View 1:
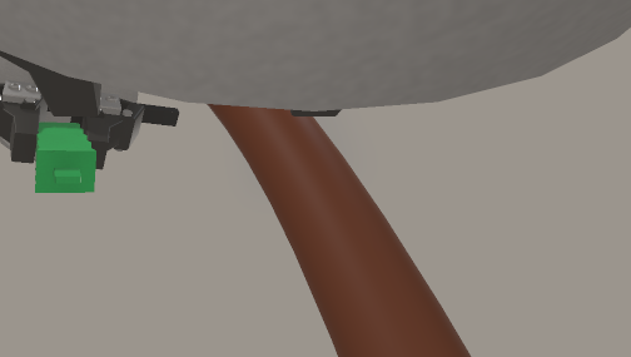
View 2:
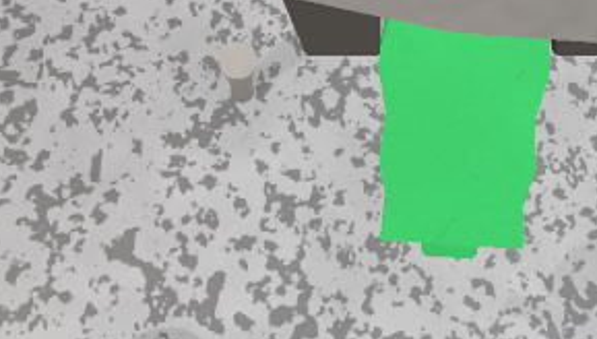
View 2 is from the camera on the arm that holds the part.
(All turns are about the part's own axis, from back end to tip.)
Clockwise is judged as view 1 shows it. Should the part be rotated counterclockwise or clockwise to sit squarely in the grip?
Clockwise
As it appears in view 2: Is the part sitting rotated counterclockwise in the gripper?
No
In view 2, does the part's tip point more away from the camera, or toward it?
Away
